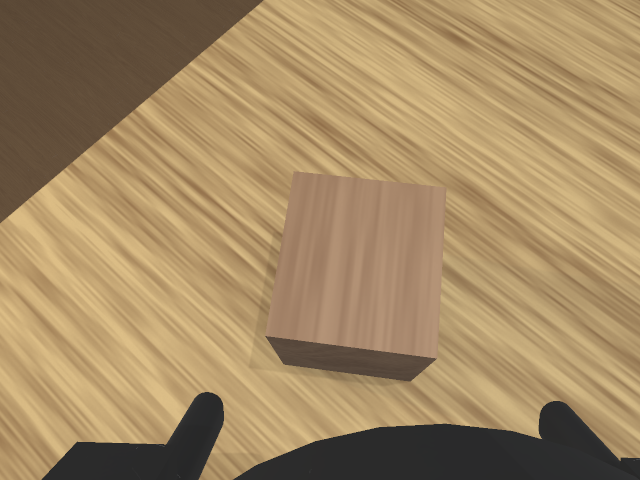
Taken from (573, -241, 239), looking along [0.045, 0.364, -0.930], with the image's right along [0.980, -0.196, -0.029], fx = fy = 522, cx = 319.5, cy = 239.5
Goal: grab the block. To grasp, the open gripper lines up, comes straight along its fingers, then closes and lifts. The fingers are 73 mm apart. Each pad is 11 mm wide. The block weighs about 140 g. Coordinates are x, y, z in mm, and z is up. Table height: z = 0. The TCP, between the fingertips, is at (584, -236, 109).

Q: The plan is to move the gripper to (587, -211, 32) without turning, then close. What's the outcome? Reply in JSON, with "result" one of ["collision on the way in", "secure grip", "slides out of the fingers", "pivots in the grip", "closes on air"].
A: {"result": "secure grip"}

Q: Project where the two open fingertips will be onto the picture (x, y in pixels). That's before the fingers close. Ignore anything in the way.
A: (262, 355) and (448, 359)

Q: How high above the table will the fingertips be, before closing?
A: 32 mm
